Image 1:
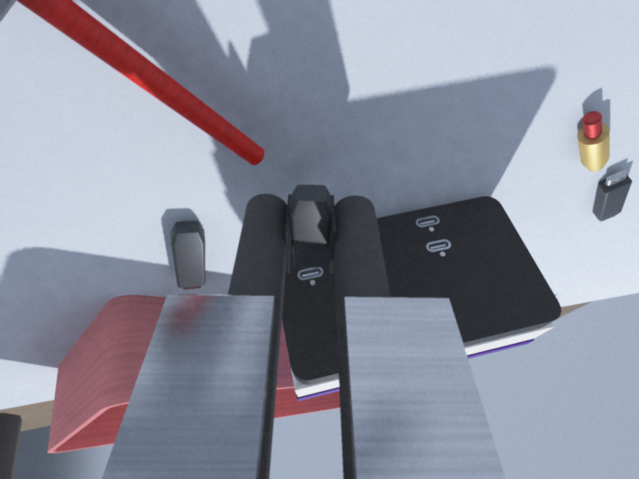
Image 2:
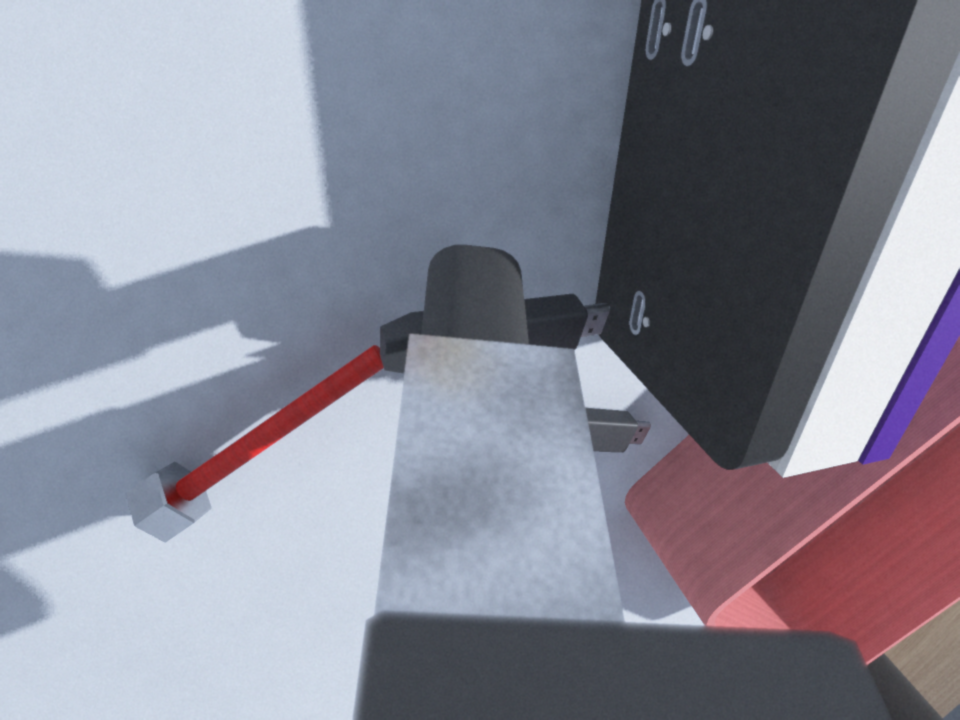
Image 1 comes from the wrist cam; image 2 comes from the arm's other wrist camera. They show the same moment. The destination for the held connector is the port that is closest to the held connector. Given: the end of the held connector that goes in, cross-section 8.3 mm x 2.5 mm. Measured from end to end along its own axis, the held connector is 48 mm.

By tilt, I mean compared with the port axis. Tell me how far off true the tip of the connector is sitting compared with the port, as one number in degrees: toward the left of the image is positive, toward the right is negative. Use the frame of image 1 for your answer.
2°
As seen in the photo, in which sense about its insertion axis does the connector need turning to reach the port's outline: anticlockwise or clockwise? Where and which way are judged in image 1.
anticlockwise
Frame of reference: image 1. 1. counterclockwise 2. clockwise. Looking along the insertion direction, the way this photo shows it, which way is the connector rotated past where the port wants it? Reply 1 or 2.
2
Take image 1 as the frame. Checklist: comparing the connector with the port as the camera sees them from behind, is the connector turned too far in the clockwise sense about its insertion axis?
Yes
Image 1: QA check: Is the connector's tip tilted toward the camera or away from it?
The tip is tilted 4° away from the camera.
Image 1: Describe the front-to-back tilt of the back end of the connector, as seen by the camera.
Leaning toward the camera
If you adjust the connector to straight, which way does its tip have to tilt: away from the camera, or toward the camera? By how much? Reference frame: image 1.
Toward the camera, 4 degrees
